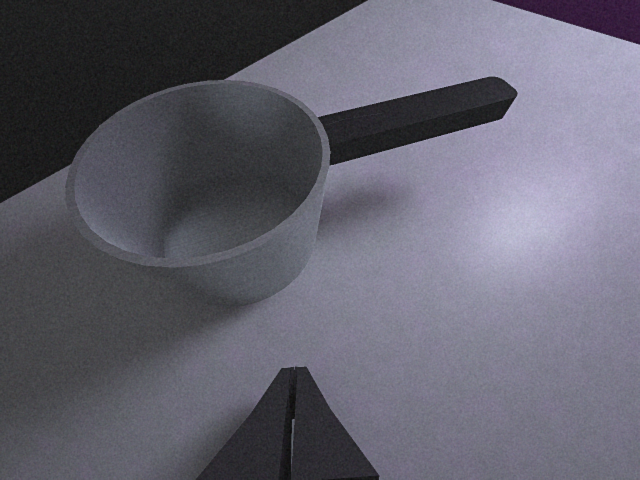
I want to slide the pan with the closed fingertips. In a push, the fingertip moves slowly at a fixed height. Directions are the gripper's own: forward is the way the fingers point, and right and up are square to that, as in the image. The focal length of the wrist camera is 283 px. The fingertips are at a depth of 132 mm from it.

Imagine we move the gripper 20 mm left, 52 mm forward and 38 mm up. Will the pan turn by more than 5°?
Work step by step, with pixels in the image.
The push goes from [295, 378] to [258, 257].
In the image, it goes mostly up.
The center of mass is at [241, 202]. Projected to the push's height, it's at [247, 217].
The push's line passes through the center of mass.
Pushing up, through the center of mass, slides it with almost no turn.
Answer: No

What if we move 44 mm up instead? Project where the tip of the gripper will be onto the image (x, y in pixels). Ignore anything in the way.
[288, 300]

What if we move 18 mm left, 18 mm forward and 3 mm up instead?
[261, 347]
